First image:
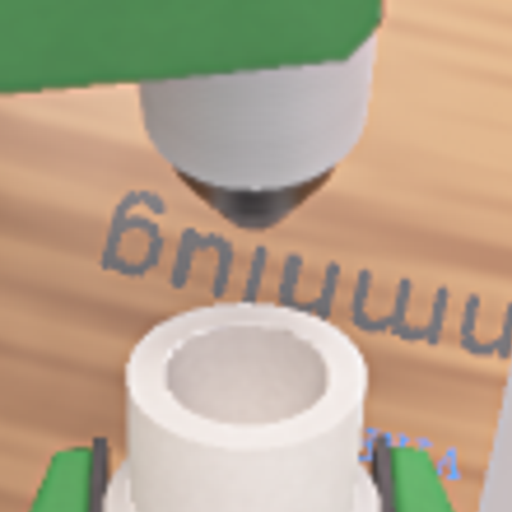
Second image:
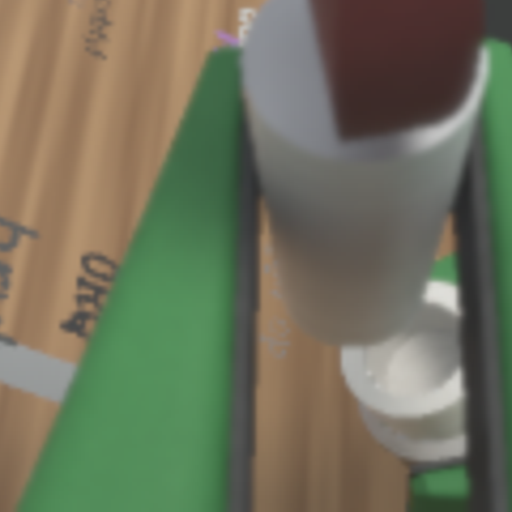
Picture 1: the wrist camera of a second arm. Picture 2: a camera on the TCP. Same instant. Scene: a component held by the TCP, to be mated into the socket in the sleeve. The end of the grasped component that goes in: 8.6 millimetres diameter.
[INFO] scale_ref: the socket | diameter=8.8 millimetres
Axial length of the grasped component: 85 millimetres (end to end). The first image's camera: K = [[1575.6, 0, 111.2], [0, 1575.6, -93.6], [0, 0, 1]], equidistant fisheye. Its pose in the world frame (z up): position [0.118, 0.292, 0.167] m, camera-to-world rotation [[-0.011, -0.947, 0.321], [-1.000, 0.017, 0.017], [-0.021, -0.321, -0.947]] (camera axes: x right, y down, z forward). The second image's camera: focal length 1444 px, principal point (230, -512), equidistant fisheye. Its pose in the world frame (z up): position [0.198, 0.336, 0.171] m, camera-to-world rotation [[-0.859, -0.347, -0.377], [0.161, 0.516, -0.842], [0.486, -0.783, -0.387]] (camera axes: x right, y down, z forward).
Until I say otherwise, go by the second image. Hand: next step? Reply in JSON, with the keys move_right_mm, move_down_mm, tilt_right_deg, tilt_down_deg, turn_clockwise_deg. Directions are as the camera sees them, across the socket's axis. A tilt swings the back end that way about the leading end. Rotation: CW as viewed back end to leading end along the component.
{"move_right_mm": 2.9, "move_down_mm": 0.0, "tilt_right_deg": -18, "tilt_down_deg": 0, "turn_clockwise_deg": 0}
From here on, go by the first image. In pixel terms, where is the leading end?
(255, 204)
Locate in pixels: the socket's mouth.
(246, 372)
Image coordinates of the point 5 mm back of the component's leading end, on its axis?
(254, 139)
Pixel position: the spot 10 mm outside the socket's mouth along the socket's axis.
(250, 216)
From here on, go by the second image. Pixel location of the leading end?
(351, 319)
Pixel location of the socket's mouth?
(414, 347)
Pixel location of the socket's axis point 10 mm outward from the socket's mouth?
(382, 308)
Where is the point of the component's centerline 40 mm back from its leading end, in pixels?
(364, 59)
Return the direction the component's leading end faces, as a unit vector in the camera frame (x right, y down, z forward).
[0.05, 0.82, 0.57]
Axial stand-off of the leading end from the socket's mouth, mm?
8.9 mm
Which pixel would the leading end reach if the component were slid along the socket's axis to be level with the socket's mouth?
(380, 353)
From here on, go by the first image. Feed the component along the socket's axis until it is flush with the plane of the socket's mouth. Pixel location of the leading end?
(251, 340)
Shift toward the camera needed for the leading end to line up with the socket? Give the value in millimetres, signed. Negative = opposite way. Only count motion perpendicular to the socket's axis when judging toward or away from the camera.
2.9
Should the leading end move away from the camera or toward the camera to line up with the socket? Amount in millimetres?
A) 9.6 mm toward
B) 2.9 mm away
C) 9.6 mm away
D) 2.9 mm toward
D
